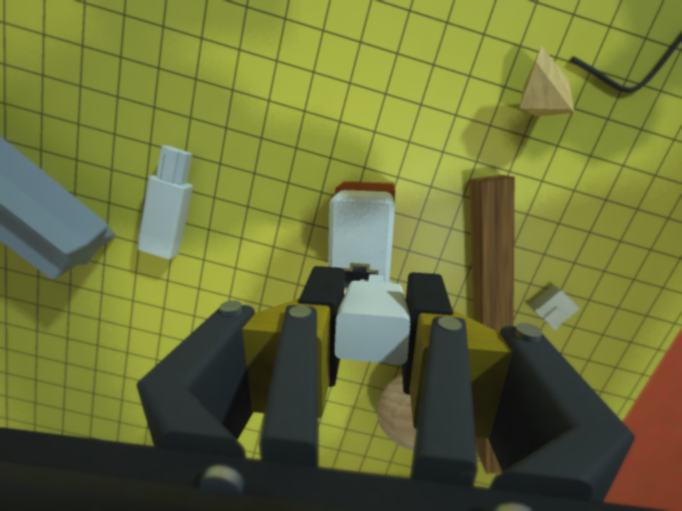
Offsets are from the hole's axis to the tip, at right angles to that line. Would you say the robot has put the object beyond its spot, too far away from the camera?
Yes
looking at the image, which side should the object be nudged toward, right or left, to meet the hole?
left
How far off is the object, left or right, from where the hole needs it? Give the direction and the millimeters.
6.5 mm right
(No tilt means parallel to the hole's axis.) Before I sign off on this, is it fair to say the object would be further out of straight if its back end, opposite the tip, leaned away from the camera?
No
